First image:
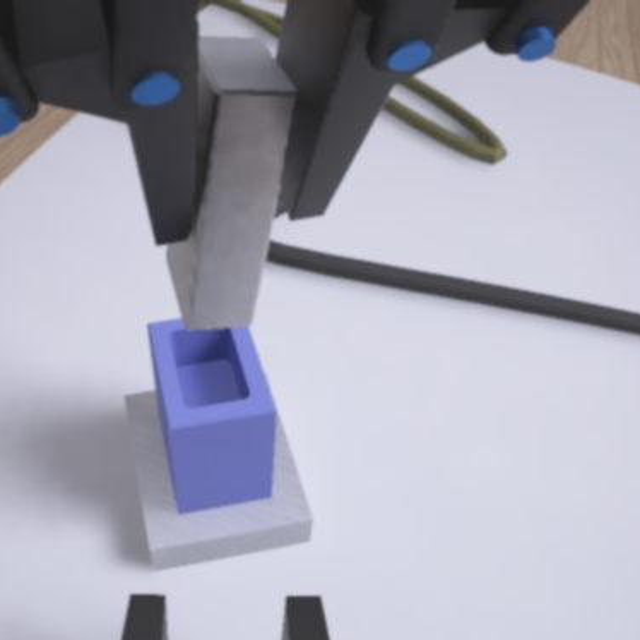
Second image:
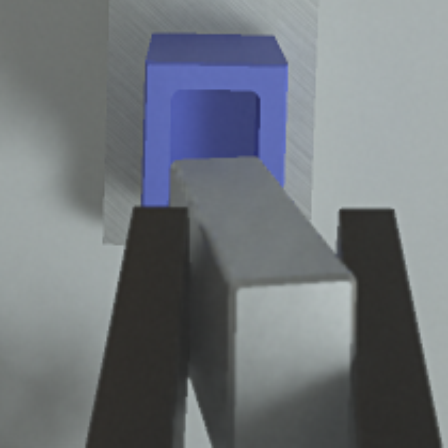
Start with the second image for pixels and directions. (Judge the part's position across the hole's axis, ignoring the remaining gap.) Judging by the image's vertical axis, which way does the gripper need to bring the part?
Up

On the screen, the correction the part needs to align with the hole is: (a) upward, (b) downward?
(a) upward

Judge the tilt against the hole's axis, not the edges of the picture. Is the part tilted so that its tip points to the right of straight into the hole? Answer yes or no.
no

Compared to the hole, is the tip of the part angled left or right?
Left.

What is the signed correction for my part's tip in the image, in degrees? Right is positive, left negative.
8°
